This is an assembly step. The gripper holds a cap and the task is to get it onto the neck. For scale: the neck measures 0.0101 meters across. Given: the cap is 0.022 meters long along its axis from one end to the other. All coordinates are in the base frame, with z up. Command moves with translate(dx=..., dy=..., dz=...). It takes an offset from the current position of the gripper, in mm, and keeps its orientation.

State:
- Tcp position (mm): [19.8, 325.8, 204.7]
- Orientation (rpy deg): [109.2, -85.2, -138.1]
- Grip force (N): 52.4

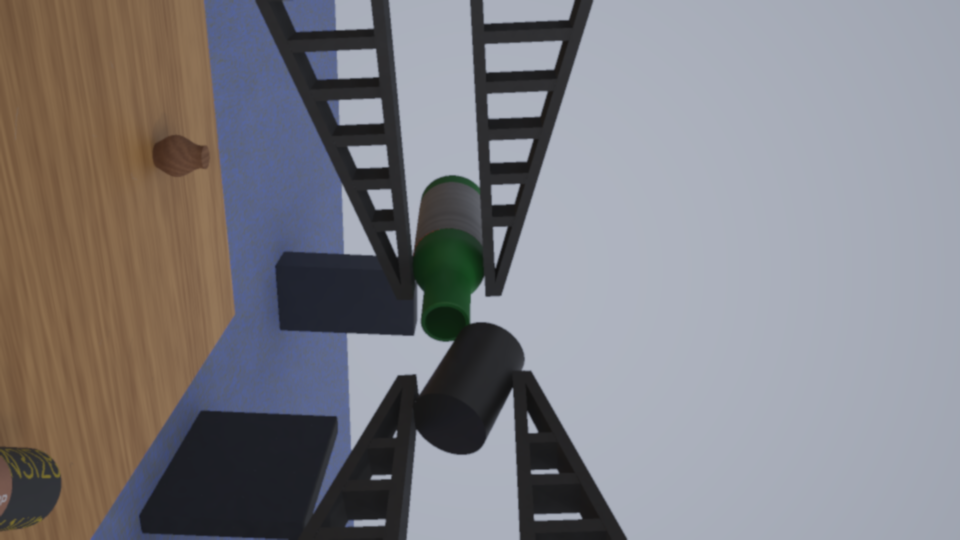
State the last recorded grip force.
52.4 N
